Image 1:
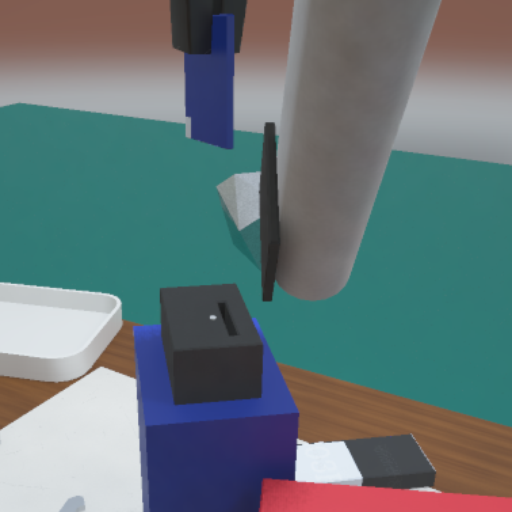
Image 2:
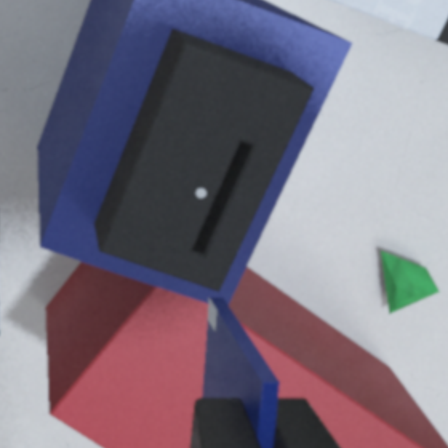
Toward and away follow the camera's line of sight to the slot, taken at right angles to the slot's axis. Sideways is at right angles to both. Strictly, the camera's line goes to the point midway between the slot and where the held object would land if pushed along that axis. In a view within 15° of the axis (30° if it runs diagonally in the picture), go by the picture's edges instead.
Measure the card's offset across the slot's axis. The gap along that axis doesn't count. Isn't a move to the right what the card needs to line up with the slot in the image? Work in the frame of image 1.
Yes

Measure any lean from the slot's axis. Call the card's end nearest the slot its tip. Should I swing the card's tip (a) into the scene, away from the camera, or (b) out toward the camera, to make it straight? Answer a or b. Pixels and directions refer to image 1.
a

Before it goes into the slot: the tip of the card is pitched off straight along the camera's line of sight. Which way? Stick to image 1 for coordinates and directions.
Toward the lens

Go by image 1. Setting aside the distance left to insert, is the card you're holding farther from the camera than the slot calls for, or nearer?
Nearer

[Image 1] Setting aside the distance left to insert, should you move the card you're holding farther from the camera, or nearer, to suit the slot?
Farther

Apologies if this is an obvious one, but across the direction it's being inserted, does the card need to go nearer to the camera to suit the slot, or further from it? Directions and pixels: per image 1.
further
